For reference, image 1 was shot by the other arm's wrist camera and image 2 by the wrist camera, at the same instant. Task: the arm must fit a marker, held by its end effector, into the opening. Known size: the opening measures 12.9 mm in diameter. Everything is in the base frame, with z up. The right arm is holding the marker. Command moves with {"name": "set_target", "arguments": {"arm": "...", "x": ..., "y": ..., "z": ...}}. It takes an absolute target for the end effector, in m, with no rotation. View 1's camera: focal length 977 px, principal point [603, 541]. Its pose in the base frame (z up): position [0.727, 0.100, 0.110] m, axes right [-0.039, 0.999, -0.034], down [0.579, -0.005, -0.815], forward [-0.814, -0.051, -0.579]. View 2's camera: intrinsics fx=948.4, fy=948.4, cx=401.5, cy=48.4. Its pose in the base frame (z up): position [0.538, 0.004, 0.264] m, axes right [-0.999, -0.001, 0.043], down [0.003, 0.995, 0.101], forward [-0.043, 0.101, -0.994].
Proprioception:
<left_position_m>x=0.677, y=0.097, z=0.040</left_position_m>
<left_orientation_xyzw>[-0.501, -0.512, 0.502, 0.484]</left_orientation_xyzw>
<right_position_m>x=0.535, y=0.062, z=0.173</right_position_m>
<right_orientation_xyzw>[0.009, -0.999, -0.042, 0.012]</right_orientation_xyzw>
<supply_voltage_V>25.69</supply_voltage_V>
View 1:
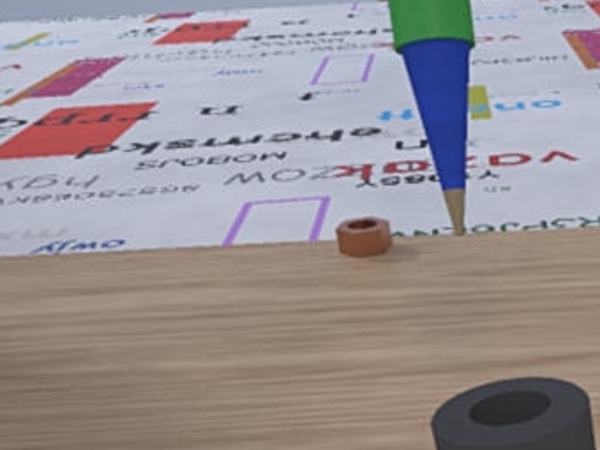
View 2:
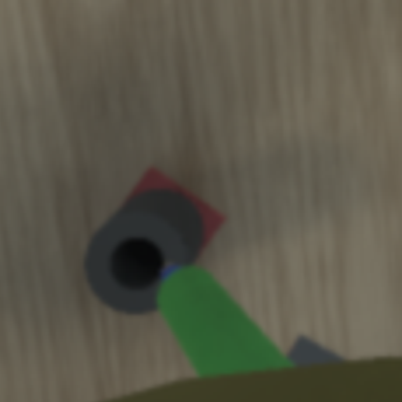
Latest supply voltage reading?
25.69 V
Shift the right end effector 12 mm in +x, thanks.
{"name": "set_target", "arguments": {"arm": "right", "x": 0.547, "y": 0.062, "z": 0.173}}
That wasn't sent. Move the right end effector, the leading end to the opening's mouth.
{"name": "set_target", "arguments": {"arm": "right", "x": 0.547, "y": 0.069, "z": 0.150}}
